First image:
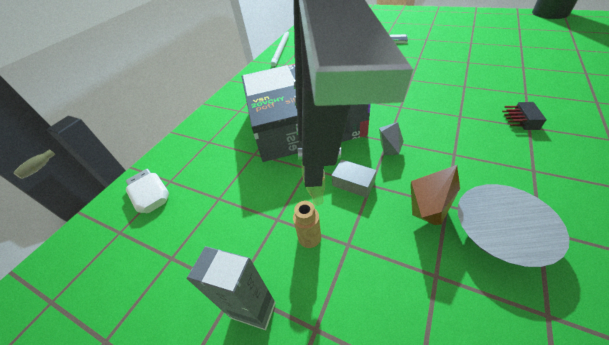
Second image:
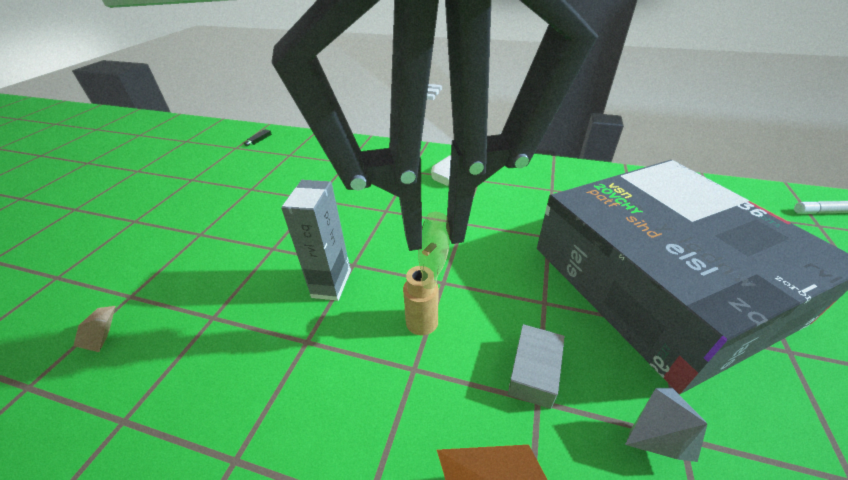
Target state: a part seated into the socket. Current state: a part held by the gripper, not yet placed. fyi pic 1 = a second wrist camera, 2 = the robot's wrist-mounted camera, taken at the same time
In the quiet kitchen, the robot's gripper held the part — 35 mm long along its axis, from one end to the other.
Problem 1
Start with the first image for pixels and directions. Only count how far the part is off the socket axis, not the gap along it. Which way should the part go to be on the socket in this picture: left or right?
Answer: left
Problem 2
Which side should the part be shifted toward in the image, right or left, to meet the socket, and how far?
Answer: Left, 9 mm
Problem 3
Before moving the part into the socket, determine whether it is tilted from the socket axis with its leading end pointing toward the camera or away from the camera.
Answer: toward
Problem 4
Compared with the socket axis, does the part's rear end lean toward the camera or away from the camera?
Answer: away
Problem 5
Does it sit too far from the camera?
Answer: Yes.
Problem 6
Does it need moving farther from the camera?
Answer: No.
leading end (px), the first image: (318, 201)
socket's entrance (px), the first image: (304, 209)
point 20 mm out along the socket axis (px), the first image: (300, 188)
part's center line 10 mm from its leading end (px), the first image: (316, 189)
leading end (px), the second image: (428, 284)
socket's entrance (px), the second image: (420, 275)
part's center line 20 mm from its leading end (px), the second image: (433, 248)
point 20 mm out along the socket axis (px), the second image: (418, 242)
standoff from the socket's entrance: 3 mm
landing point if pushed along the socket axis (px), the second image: (428, 289)
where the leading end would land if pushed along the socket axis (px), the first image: (318, 204)
